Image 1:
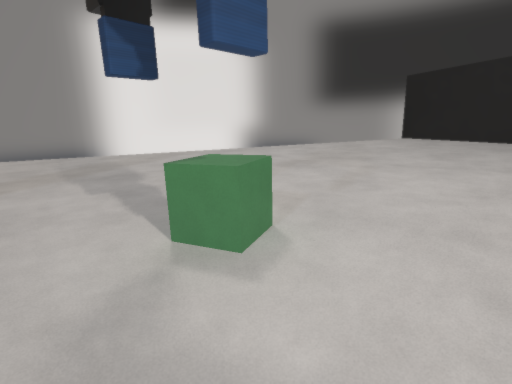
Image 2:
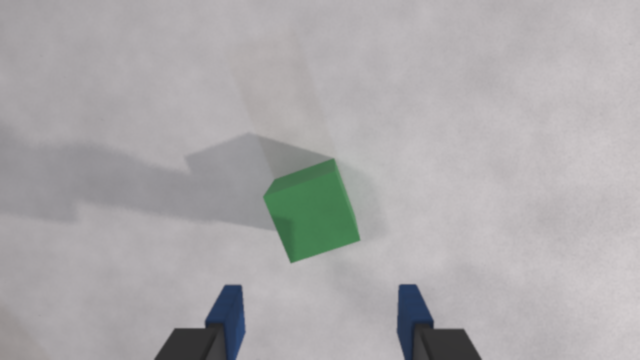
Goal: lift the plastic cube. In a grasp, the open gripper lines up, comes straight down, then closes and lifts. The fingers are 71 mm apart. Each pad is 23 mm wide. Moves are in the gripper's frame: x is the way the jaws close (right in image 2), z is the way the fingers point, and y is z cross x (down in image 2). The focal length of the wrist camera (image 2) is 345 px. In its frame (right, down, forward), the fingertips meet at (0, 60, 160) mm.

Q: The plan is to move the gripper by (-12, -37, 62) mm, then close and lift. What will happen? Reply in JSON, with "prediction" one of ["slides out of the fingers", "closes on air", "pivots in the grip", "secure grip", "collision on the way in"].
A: {"prediction": "secure grip"}

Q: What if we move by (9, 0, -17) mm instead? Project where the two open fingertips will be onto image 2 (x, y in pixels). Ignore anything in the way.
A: (256, 332) and (426, 332)

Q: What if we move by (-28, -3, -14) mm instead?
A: (171, 323) and (337, 323)
